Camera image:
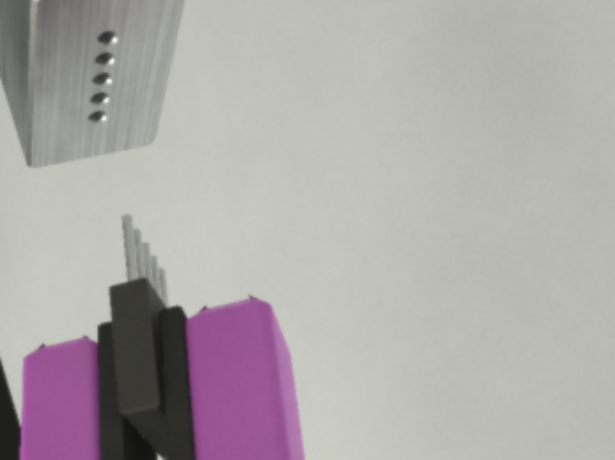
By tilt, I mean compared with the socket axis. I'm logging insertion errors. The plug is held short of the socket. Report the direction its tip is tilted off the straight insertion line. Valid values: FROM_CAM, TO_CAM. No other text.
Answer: FROM_CAM
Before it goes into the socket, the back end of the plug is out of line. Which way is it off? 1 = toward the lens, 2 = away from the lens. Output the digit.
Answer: 1
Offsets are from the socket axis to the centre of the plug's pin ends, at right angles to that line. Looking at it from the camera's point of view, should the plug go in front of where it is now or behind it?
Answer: front
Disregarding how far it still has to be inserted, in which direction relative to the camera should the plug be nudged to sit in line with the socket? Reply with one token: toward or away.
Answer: toward
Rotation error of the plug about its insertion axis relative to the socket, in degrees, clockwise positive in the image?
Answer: -25
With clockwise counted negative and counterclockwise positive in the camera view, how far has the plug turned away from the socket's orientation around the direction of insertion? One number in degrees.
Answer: +25°
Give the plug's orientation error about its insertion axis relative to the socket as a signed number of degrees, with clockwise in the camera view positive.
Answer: -25°
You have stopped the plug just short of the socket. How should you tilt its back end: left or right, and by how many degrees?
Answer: Right, 11°
